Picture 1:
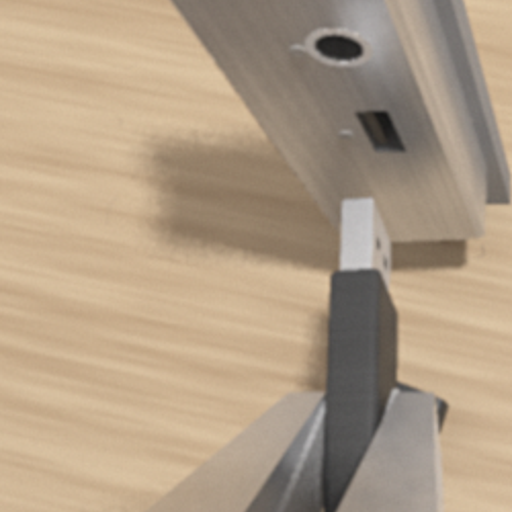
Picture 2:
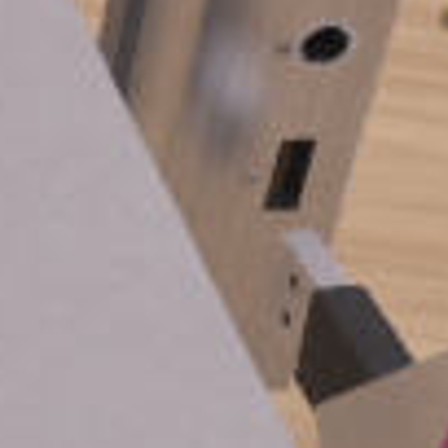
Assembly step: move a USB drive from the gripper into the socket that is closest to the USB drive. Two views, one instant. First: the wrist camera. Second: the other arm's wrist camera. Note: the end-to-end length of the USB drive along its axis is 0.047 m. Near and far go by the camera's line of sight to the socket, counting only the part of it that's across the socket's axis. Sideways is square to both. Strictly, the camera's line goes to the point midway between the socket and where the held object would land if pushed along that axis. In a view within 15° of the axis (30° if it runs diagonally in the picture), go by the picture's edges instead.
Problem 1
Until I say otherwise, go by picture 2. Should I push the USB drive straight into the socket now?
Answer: No. Tilt the USB drive's rear end 7° to the left and 7° away from the viewer, pivoting on its tip. Move the USB drive 4.7 mm to the right and 2.6 mm toward the viewer. Then push it straight in.
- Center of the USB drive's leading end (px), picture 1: [367, 221]
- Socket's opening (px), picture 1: [381, 132]
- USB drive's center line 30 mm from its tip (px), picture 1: [362, 408]
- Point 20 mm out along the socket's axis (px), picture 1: [377, 261]
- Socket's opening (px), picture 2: [289, 175]
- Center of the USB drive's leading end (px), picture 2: [288, 270]
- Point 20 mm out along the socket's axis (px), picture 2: [341, 292]
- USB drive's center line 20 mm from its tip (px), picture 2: [356, 374]
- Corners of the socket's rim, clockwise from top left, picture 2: [281, 139], [317, 138], [297, 209], [262, 211]
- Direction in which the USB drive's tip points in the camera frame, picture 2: [-0.24, -0.42, 0.88]
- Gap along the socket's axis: 11.8 mm
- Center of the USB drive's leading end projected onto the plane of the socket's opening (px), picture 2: [260, 202]
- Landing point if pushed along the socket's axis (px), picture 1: [369, 148]

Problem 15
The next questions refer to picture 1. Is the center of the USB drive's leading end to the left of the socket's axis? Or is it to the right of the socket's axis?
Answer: Left

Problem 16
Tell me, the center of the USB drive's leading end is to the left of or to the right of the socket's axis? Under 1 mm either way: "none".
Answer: Left

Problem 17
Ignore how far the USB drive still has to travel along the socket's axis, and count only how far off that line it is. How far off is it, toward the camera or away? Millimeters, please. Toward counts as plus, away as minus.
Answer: -5.1 mm

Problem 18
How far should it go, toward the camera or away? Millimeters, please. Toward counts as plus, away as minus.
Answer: +5.1 mm
